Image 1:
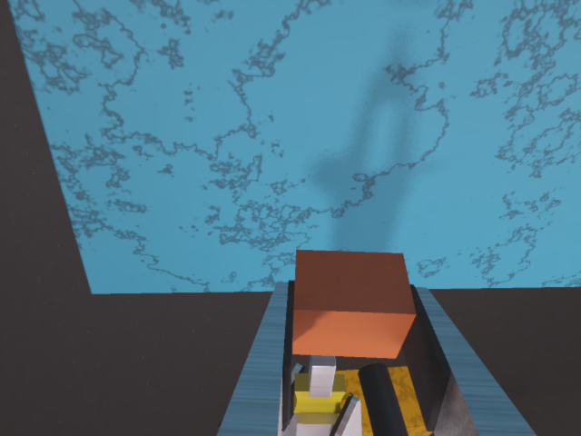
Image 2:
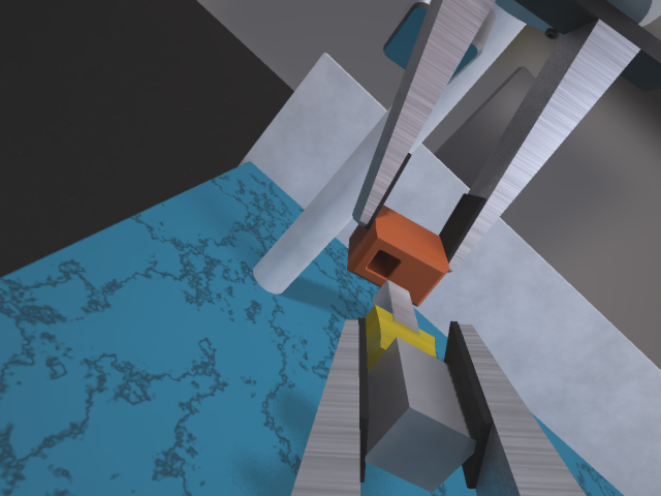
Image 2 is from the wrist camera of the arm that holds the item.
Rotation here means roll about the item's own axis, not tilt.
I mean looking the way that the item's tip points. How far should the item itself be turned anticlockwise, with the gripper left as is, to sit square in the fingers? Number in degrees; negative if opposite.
30
